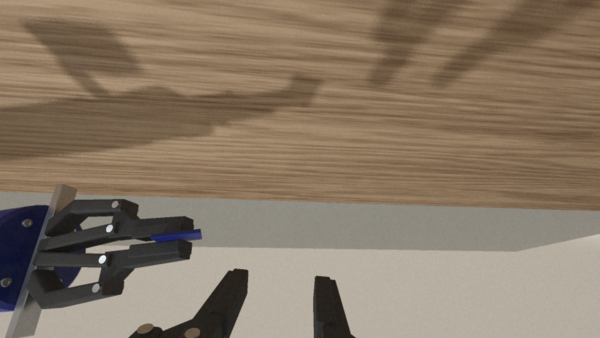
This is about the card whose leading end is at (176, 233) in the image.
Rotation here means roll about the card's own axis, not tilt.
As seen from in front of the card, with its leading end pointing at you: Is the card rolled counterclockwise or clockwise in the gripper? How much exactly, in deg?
Counterclockwise, 7 degrees
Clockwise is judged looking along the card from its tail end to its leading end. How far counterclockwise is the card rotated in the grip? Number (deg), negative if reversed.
-7
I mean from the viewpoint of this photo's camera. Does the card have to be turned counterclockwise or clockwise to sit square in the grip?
Clockwise
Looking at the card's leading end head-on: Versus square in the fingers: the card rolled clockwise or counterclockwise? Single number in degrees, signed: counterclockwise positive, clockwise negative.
7
